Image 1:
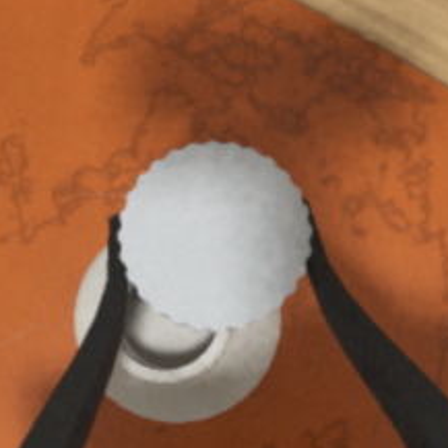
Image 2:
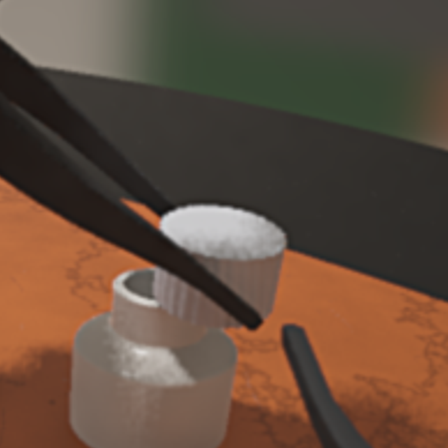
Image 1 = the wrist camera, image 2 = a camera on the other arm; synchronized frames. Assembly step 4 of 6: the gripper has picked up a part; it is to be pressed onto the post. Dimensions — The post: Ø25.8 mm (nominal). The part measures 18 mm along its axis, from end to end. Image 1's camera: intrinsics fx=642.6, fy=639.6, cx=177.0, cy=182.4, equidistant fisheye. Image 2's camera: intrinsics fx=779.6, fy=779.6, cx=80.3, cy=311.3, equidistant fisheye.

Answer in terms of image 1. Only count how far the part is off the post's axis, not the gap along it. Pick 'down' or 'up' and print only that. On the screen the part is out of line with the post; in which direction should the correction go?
down
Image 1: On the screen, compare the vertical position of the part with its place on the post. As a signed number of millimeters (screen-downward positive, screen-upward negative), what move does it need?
+12 mm
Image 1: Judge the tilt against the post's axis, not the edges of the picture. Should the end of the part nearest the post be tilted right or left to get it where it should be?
right
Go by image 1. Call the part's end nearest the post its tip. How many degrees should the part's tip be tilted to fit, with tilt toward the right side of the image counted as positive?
5°
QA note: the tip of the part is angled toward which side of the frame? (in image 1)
Left
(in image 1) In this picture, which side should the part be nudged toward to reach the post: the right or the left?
It should be nudged toward the left.
